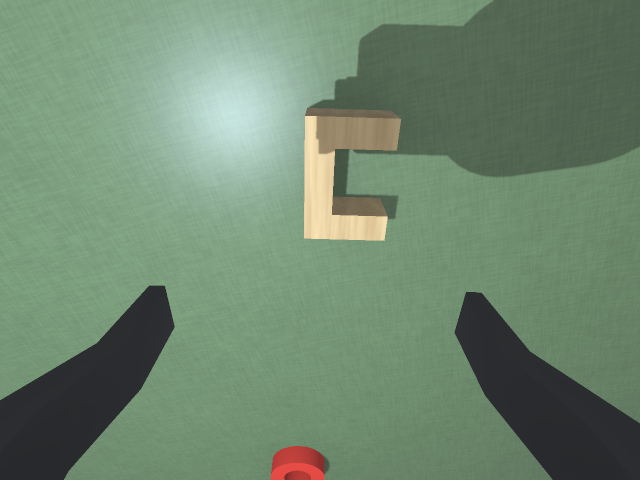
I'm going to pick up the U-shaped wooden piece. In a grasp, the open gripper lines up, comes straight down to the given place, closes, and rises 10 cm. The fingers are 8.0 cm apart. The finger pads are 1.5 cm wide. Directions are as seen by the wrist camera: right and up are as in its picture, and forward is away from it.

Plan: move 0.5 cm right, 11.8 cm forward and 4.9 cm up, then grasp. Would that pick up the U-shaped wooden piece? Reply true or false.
false
